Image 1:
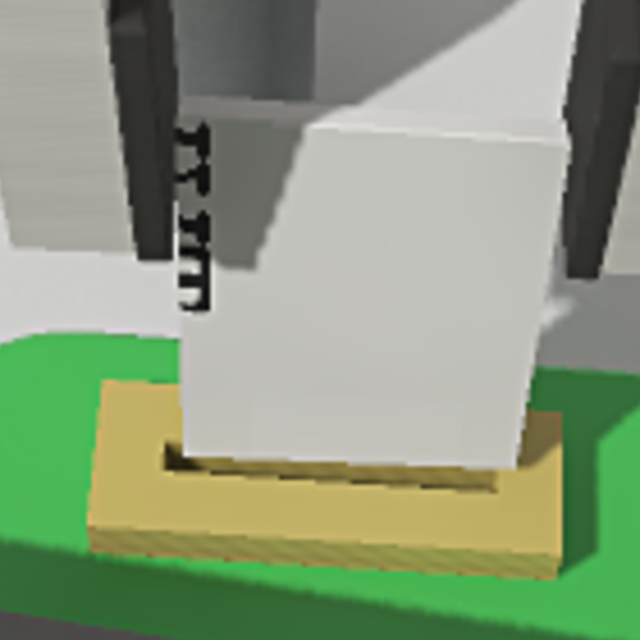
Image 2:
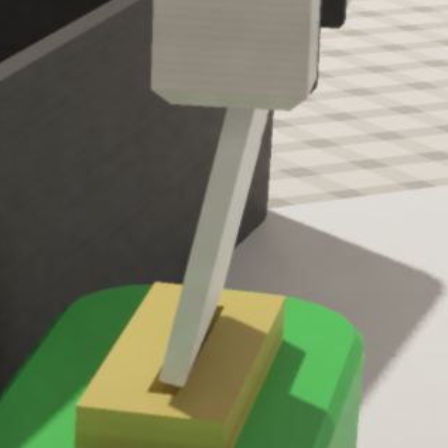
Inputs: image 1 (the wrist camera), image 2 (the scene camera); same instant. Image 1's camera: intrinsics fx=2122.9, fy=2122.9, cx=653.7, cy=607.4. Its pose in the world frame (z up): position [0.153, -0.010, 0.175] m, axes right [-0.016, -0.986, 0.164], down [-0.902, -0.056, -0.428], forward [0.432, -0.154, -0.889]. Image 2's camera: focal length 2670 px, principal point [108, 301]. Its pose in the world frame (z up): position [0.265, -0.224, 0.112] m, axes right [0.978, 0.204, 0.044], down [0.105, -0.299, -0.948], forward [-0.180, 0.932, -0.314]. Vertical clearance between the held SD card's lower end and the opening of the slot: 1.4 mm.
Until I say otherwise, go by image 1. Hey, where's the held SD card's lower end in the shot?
[351, 453]

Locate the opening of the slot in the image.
[332, 467]

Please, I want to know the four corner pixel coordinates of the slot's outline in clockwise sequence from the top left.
[164, 441], [498, 463], [497, 493], [161, 471]

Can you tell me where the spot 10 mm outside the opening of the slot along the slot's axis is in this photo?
[336, 397]

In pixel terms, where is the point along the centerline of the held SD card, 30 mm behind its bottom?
[374, 142]

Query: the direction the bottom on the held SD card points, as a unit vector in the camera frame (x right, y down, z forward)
[-0.16, 0.59, 0.79]

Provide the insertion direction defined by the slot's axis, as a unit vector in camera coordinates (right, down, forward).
[-0.16, 0.43, 0.89]

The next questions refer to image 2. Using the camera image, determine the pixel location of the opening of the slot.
[187, 347]

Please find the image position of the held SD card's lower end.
[191, 337]

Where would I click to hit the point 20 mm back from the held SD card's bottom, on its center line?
[247, 118]

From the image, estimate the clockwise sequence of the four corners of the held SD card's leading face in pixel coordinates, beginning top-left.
[198, 290], [221, 296], [183, 388], [158, 381]

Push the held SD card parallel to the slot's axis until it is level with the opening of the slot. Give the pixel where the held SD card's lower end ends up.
[190, 352]

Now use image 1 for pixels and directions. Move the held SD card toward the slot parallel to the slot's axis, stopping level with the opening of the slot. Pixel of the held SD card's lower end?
[350, 463]

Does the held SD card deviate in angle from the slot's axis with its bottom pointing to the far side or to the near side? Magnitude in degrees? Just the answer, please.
near side, 11°

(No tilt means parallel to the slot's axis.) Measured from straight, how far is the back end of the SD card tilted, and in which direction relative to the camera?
11°, away from the camera

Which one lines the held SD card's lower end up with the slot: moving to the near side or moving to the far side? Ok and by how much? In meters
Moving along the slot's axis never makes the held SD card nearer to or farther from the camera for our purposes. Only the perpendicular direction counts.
near side, 0.0005 m

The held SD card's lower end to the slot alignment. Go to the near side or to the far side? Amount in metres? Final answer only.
near side, 0.0005 m

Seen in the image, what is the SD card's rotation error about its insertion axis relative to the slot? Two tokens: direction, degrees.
anticlockwise 2

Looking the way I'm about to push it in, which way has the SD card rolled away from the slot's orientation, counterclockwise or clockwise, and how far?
Counterclockwise, 2°.

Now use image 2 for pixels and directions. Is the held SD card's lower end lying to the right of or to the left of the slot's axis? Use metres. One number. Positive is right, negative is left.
+0.0003

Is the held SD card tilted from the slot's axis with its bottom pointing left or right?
left
